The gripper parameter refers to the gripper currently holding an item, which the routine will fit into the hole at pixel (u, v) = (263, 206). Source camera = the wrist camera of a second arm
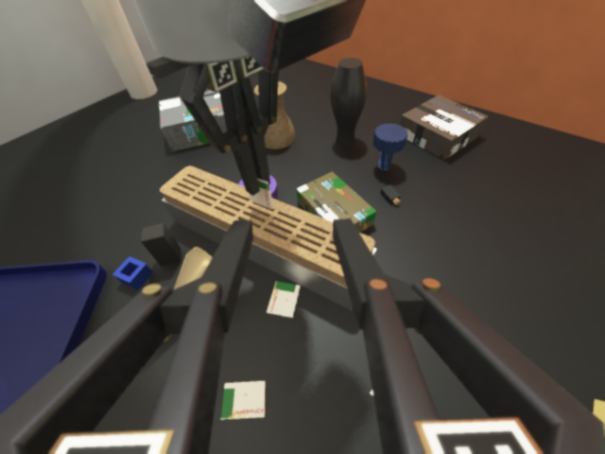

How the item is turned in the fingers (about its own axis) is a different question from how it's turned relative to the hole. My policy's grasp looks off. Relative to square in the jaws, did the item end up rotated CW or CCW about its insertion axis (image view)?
CCW
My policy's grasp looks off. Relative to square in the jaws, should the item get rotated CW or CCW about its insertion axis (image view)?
CW
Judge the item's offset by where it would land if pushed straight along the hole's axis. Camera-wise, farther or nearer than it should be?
Nearer
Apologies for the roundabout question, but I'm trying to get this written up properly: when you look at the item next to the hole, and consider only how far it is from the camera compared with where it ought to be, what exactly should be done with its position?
Move it farther from the camera
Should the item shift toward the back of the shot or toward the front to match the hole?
Toward the back
